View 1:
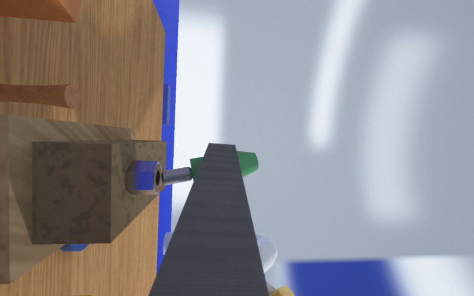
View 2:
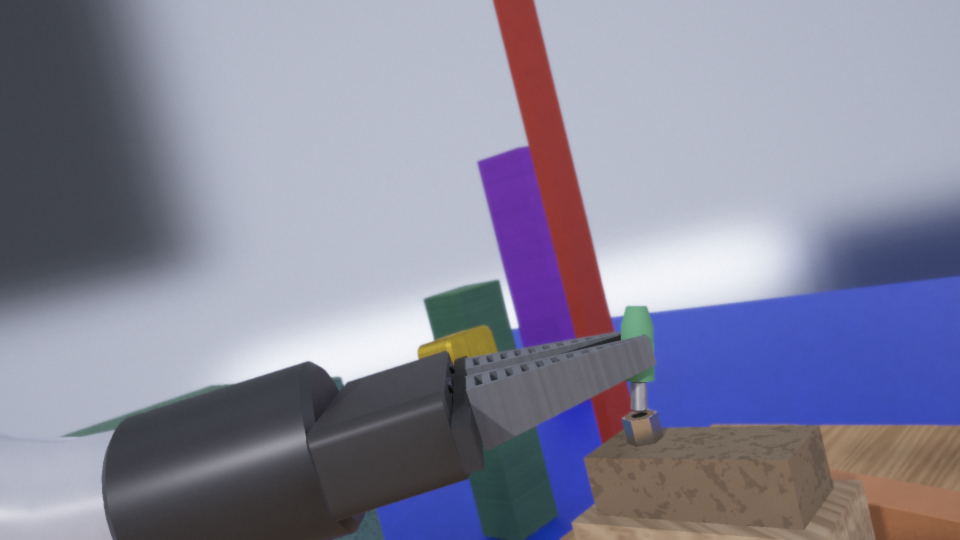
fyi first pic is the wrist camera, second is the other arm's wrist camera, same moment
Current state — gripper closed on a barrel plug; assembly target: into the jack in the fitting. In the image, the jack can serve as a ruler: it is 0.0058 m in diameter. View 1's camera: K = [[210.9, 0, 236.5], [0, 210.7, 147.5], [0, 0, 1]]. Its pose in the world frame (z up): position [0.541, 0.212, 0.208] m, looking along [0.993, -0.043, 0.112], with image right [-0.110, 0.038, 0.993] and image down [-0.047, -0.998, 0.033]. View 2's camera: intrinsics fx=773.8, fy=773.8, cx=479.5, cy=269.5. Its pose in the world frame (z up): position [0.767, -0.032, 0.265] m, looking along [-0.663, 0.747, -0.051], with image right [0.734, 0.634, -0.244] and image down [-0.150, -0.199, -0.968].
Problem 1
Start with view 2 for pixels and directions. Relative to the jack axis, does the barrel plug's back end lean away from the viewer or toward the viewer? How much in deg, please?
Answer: 5 degrees away
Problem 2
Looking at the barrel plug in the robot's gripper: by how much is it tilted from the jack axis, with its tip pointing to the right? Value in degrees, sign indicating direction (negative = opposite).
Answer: -12
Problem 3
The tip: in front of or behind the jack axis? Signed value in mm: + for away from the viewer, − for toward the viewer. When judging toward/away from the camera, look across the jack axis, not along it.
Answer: -0.5
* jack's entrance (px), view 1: (157, 177)
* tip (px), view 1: (162, 178)
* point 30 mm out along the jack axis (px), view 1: (238, 179)
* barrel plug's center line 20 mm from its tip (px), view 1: (215, 168)
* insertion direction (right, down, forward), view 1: [-0.99, -0.03, -0.11]
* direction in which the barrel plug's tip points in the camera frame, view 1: [-0.96, 0.16, -0.23]
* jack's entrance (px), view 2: (639, 415)
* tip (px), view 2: (639, 411)
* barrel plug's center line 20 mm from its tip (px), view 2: (637, 354)
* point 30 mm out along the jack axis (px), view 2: (619, 332)
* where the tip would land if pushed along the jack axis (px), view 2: (640, 415)
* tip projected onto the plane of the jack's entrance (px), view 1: (158, 178)
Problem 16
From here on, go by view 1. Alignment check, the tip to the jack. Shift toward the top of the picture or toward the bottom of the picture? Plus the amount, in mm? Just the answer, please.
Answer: 0.2 mm up
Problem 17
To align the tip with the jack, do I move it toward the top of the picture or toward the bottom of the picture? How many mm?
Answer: 0.2 mm up
